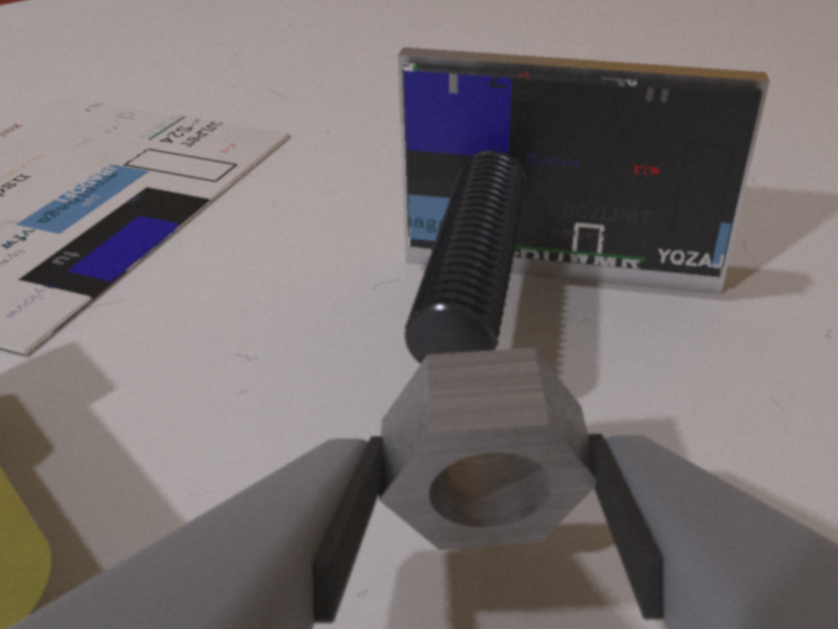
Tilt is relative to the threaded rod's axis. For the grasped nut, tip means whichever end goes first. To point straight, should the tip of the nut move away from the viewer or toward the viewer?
away
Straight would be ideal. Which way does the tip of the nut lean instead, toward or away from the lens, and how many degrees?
Toward the lens, 2°
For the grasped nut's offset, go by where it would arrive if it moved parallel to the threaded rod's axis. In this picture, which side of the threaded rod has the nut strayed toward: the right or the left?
It has strayed toward the right.
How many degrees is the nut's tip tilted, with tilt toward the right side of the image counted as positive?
-13°
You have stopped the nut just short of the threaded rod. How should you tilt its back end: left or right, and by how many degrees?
Left, 13°
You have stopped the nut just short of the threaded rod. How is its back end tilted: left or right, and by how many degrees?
Right, 13°
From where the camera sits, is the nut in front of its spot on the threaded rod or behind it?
in front
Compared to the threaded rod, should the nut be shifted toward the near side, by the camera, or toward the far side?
Toward the far side, 1.6 mm.
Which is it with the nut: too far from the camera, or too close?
Too close to the camera, 1.6 mm.
